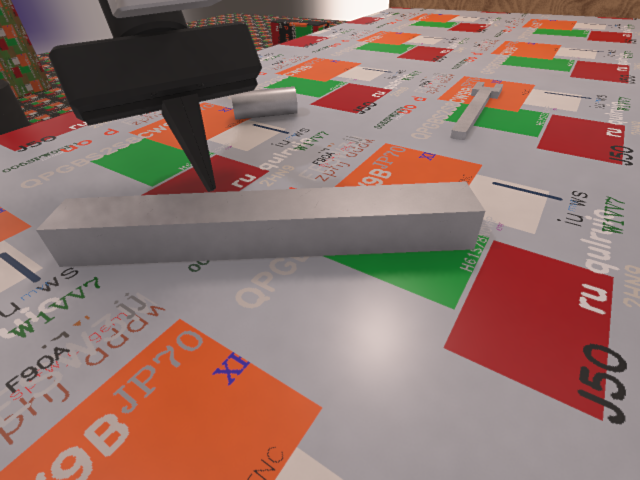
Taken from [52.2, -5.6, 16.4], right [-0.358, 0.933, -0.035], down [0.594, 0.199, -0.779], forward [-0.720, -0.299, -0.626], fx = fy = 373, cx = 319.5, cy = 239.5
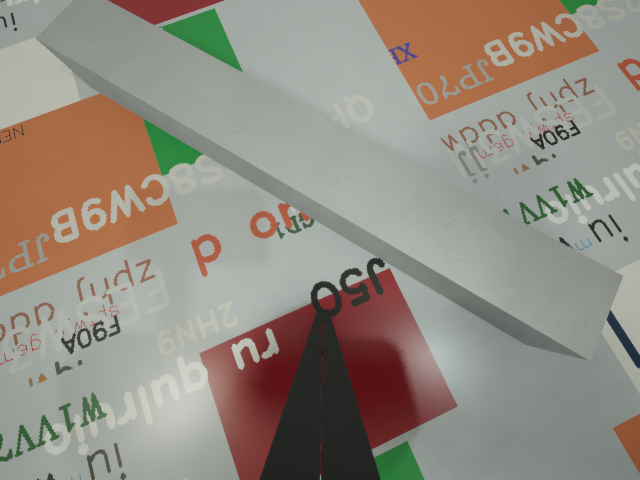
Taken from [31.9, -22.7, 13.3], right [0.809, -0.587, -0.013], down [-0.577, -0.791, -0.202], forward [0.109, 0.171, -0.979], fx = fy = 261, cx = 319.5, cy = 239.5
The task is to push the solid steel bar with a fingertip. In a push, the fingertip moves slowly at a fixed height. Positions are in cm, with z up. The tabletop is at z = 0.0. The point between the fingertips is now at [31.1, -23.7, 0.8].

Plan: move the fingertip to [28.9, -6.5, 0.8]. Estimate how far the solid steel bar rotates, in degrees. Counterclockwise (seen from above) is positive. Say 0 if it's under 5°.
0

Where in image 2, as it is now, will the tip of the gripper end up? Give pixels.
[110, 87]
